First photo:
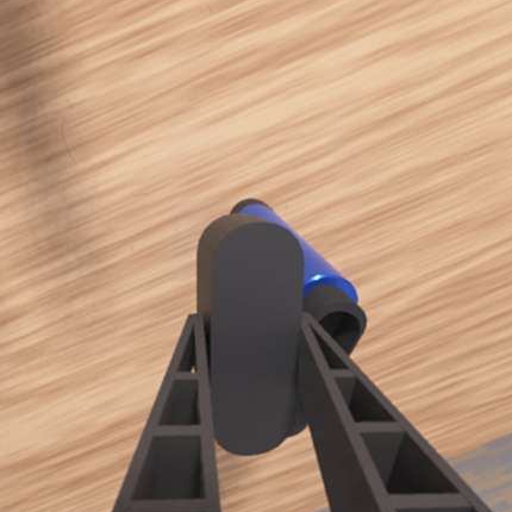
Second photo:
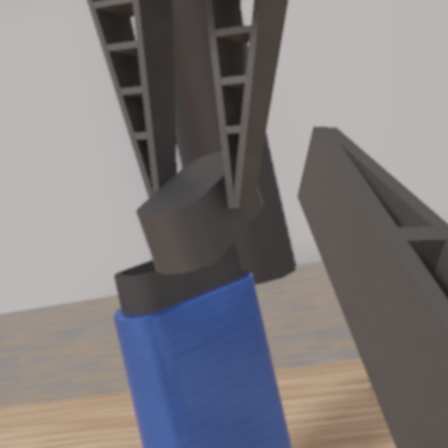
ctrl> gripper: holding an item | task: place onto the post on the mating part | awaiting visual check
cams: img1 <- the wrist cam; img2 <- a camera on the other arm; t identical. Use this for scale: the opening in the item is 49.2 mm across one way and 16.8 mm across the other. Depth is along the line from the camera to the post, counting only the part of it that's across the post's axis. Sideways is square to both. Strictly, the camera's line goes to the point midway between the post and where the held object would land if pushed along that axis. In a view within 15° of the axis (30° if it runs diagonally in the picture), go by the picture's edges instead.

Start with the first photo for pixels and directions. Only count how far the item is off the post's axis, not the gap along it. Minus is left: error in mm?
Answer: -10.9 mm

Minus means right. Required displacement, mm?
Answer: -10.9 mm

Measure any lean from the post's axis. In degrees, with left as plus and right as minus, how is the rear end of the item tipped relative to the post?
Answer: -6.5°

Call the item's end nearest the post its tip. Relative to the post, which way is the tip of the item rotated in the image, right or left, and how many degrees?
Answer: Left, 6.5 degrees

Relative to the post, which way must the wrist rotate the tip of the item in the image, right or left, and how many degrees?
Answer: Right, 6.5 degrees

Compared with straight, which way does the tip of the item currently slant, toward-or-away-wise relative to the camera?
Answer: Away from the camera

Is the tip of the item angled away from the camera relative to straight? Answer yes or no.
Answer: yes

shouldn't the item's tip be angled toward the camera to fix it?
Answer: yes

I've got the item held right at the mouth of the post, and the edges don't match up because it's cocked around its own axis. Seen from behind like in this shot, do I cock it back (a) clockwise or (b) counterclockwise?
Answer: a

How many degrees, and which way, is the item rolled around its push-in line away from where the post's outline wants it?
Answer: 22.0° counterclockwise.

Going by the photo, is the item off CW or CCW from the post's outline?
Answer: It's off 22.0° CCW.

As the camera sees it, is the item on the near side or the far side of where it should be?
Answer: the near side

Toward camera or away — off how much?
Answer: 34.7 mm toward the camera.
